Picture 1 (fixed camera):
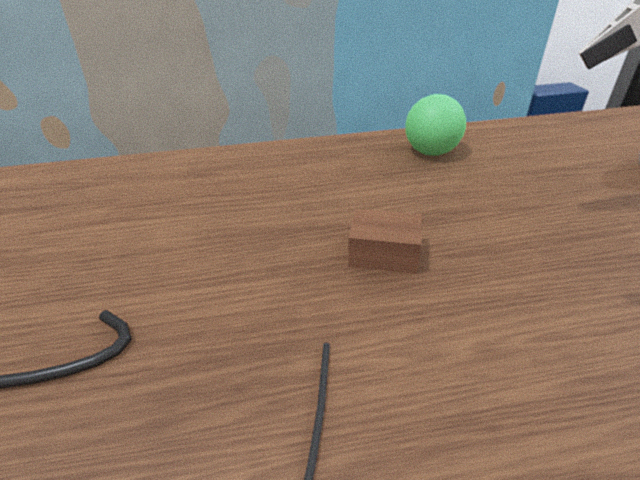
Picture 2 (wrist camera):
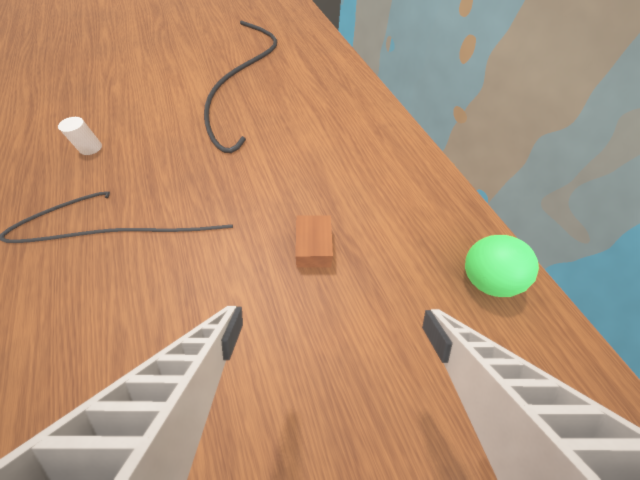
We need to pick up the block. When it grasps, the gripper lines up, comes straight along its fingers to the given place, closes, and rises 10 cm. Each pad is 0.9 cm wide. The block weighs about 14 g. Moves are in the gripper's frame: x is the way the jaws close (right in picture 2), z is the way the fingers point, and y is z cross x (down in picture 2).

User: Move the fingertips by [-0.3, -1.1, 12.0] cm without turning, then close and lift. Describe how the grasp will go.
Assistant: The fingers miss it, and close on air.

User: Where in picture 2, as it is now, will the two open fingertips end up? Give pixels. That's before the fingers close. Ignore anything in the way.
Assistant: [274, 216] and [368, 218]

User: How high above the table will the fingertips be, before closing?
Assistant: 2.8 cm

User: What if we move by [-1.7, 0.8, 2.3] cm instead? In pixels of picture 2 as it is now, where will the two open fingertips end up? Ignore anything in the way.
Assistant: [219, 300] and [370, 303]

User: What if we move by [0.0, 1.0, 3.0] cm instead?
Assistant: [257, 298] and [400, 300]

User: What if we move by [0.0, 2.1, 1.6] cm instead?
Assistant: [252, 332] and [405, 334]

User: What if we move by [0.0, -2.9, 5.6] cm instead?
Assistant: [263, 214] and [395, 218]

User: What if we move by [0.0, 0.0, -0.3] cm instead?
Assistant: [241, 319] and [425, 322]

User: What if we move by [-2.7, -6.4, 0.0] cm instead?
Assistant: [151, 152] and [375, 159]

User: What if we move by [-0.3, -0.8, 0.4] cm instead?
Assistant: [235, 293] and [414, 296]
